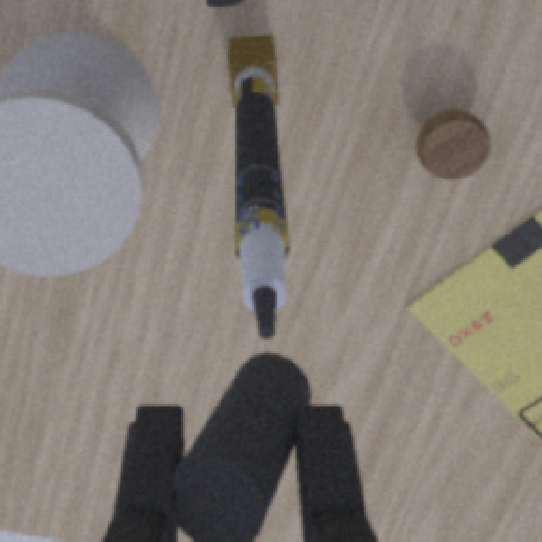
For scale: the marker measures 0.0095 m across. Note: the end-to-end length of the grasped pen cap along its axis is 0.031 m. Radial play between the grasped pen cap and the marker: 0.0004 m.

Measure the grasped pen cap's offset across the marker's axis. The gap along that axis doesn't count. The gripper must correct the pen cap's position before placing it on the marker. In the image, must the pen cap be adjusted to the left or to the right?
To the left
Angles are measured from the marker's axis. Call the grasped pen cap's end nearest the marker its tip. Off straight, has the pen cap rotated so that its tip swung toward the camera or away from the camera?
Away from the camera
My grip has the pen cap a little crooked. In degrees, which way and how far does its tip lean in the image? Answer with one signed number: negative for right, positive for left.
-16°
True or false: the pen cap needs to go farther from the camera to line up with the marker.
False
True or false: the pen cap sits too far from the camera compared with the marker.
True
